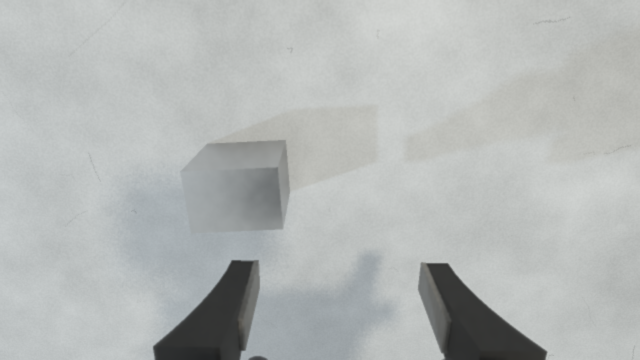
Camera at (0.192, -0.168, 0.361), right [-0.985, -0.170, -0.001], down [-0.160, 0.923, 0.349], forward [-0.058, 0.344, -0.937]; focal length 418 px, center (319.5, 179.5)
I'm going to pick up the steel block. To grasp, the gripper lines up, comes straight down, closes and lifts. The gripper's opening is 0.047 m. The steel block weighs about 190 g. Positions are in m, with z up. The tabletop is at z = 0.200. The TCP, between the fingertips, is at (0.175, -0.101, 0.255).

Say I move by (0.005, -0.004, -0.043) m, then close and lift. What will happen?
A finger hits the steel block on the way in.
